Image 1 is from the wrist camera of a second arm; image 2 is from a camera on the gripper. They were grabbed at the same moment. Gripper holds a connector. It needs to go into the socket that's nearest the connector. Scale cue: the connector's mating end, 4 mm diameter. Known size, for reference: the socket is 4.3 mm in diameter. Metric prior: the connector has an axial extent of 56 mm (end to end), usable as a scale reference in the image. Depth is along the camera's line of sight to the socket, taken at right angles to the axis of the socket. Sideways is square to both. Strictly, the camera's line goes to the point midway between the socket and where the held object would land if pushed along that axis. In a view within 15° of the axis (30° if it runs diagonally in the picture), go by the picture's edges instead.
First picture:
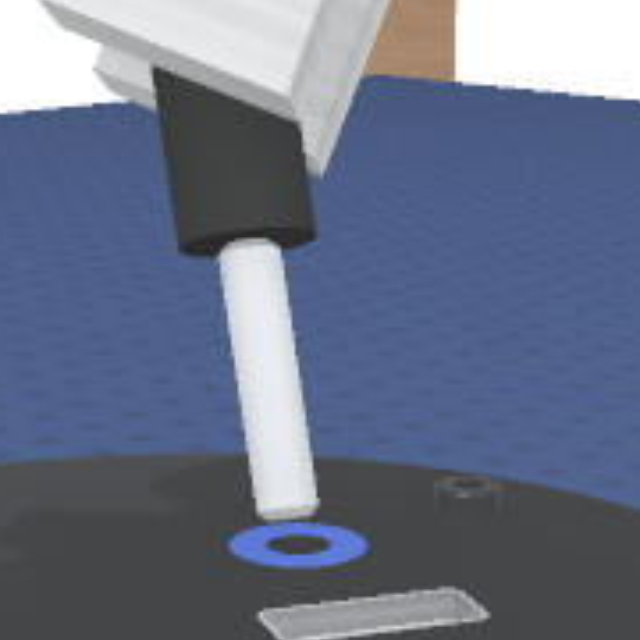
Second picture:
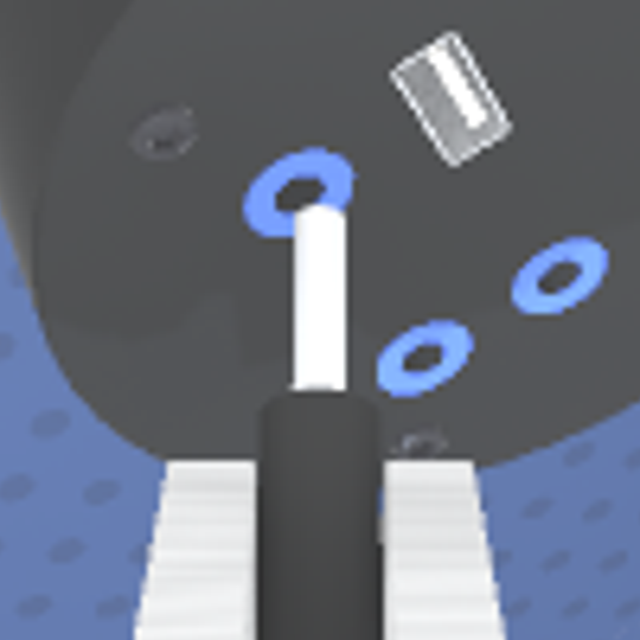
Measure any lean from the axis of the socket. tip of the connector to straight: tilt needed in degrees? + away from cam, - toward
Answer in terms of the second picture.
+4°

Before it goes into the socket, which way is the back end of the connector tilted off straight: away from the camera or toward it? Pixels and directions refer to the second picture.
The back end is tilted 4° away from the camera.

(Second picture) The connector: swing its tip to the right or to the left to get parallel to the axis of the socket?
Left

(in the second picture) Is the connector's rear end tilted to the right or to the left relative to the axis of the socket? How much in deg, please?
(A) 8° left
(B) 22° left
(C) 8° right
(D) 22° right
B

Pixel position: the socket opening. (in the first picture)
[298, 545]

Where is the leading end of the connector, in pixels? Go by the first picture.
[289, 518]

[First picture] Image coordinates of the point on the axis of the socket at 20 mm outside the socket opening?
[294, 240]

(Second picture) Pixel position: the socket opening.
[299, 194]

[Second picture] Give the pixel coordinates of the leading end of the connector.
[319, 214]

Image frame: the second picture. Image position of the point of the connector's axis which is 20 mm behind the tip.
[319, 441]

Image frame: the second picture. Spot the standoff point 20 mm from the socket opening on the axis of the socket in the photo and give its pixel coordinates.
[392, 380]

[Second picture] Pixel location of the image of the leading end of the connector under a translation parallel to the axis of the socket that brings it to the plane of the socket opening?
[310, 196]

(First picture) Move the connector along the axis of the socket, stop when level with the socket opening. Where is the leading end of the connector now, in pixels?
[289, 549]

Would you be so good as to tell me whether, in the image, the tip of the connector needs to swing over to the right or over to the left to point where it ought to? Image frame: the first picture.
It needs to swing 8° over to the left.

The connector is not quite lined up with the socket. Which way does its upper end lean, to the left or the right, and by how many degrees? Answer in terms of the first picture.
To the left, 8°
